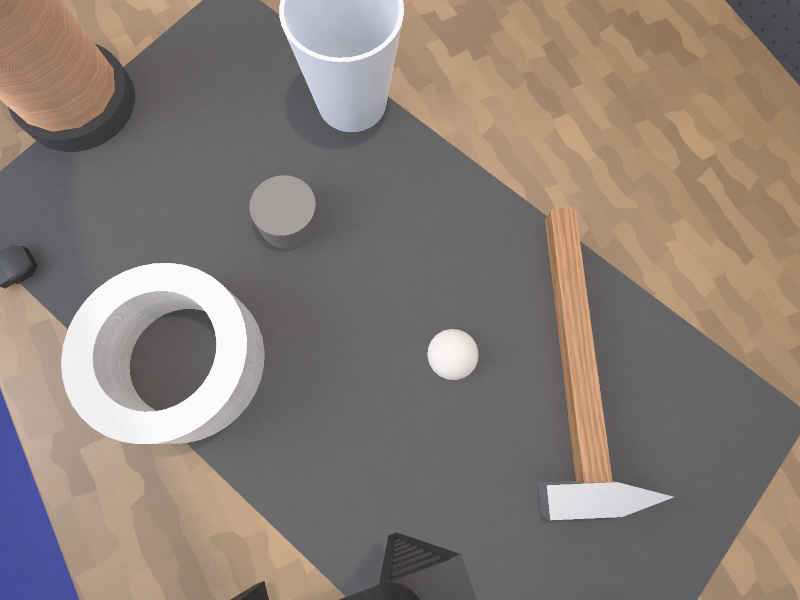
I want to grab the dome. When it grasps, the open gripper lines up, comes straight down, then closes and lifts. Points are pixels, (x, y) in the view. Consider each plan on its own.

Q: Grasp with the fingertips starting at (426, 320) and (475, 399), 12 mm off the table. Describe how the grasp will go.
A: It slips out of the fingers as they lift.

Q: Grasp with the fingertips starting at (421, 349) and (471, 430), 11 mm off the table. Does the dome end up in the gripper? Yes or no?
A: No
